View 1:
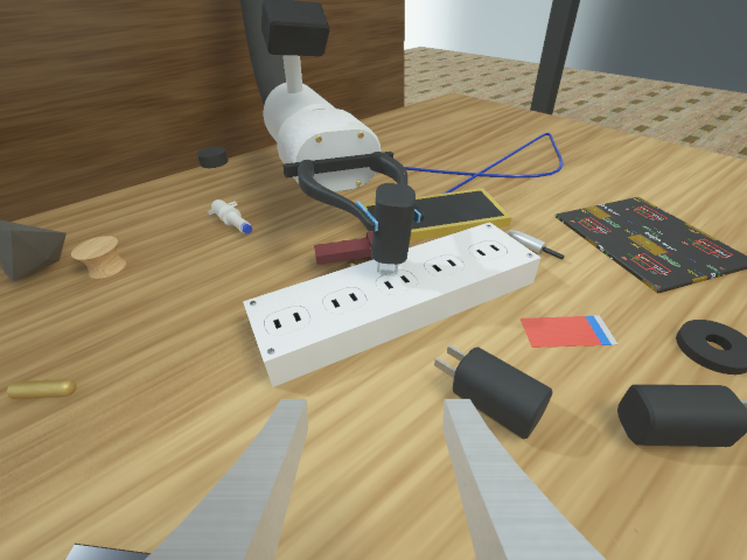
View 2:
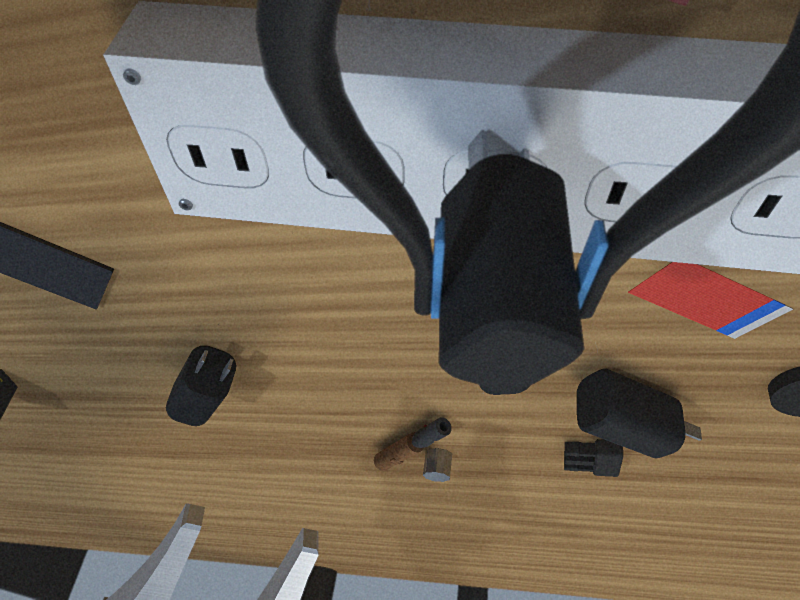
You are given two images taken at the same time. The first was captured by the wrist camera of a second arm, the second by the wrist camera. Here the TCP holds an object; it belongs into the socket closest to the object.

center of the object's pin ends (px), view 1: (387, 270)
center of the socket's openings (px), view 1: (396, 282)
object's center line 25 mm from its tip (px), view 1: (390, 241)
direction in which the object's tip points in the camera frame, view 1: [-0.07, 0.75, 0.66]
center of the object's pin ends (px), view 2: (498, 146)
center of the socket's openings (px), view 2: (494, 182)
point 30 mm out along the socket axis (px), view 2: (488, 269)
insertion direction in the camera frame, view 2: [0.13, -0.82, 0.56]
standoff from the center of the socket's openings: 1 mm
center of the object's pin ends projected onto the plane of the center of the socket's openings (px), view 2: (498, 144)
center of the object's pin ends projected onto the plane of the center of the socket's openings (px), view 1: (387, 271)

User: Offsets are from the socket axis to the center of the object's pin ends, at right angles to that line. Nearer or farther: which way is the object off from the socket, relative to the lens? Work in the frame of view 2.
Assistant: Nearer

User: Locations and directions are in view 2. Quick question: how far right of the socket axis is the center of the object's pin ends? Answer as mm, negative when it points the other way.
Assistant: 0

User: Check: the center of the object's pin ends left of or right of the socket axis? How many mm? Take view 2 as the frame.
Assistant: 0 mm

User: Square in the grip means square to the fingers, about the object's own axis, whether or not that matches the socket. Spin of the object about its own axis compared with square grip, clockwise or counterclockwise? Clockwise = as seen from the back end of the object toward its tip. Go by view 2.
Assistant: clockwise

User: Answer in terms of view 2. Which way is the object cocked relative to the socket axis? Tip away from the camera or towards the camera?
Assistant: towards

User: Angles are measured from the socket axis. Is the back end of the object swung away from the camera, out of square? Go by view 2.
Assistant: Yes

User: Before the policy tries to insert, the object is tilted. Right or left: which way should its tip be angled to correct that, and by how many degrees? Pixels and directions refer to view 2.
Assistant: Right, 5 degrees

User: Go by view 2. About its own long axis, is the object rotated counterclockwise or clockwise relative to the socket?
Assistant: clockwise

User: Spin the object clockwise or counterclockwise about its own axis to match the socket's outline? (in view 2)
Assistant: counterclockwise
